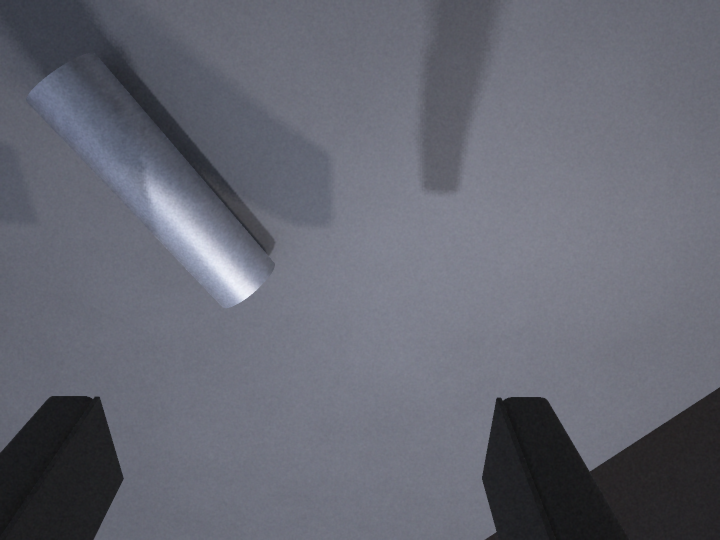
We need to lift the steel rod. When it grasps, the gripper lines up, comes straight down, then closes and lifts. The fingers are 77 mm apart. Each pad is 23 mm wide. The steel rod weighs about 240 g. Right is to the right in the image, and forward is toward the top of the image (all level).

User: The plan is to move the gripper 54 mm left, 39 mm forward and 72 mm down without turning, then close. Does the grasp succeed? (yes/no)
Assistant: yes

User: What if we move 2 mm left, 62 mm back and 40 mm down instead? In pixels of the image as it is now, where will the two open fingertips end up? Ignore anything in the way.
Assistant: (200, 483) and (431, 483)

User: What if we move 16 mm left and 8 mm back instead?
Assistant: (45, 468) and (409, 469)

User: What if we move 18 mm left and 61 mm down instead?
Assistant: (140, 290) and (385, 291)

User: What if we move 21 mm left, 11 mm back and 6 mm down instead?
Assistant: (40, 453) and (383, 454)
